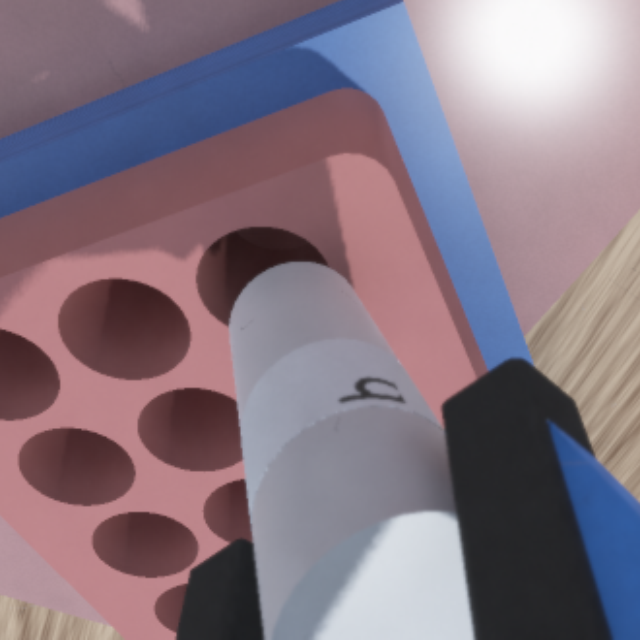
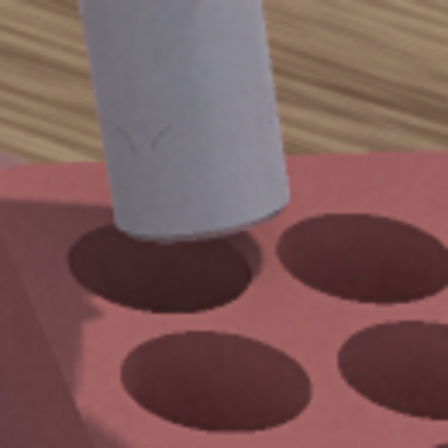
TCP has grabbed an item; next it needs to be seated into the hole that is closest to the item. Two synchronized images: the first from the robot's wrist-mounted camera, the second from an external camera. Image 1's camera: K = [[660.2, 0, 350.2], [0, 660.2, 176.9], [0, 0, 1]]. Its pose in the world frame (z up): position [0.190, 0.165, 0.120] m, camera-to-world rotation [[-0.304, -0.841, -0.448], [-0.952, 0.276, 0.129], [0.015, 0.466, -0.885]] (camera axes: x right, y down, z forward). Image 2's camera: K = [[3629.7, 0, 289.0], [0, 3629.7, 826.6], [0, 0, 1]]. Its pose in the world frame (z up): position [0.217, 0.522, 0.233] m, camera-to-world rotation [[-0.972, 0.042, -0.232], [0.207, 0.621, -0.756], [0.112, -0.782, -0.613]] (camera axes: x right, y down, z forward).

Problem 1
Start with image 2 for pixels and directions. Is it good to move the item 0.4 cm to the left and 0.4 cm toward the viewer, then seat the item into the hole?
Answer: No. Swing the item's back end 15° to the right and 14° toward the viewer, pivoting on its tip. Then make that move, and slide it straight in.
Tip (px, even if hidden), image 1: [295, 322]
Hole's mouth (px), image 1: [264, 284]
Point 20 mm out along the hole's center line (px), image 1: [247, 388]
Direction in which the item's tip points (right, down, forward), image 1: [-0.22, -0.20, 0.95]
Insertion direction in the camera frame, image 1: [-0.02, -0.47, 0.88]
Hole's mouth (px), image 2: [159, 266]
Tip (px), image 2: [204, 218]
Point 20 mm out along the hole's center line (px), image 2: [177, 95]
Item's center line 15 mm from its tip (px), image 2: [182, 79]
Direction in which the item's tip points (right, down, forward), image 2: [0.14, 0.90, 0.41]
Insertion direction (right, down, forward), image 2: [-0.11, 0.78, 0.61]
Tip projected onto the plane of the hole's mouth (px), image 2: [200, 251]
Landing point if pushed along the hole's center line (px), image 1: [297, 304]
